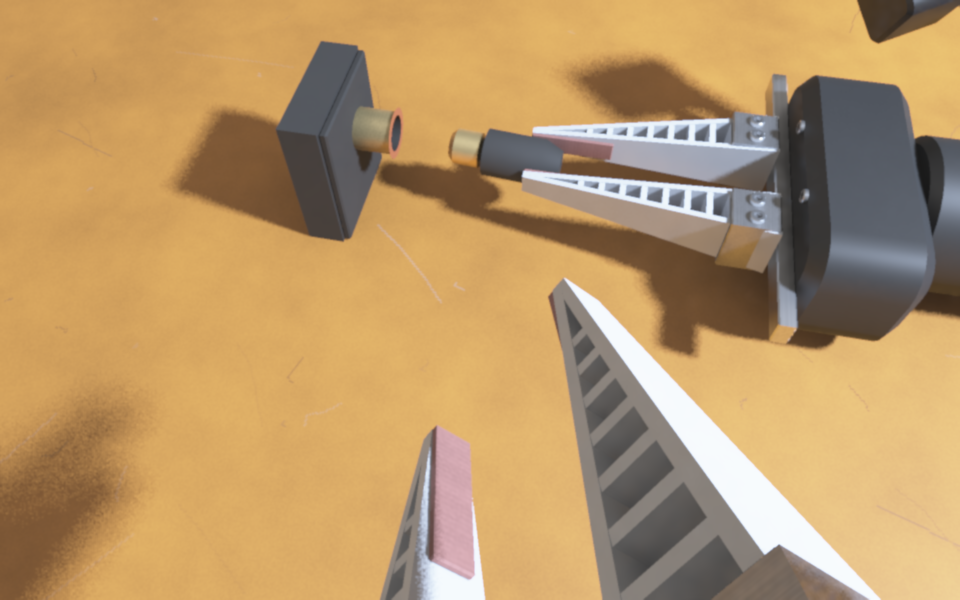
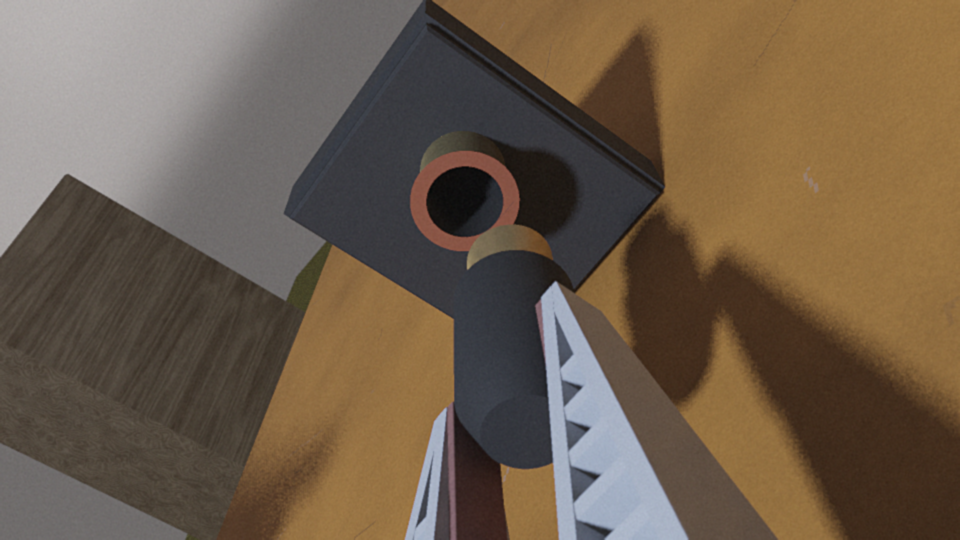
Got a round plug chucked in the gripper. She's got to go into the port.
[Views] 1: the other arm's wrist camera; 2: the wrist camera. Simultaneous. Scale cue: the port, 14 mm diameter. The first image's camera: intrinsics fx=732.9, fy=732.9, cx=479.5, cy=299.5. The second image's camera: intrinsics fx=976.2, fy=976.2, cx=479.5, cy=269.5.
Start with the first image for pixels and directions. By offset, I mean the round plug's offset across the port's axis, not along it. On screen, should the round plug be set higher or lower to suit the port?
higher

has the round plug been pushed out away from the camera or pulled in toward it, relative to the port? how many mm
pushed out away from the camera, 6.5 mm

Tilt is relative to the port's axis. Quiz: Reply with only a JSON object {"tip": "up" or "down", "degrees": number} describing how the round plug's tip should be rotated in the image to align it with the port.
{"tip": "down", "degrees": 3}

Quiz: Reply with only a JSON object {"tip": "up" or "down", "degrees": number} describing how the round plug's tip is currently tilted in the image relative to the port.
{"tip": "up", "degrees": 3}

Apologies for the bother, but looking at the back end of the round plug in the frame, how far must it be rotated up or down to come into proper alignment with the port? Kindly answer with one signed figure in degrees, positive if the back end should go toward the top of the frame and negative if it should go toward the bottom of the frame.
+3°
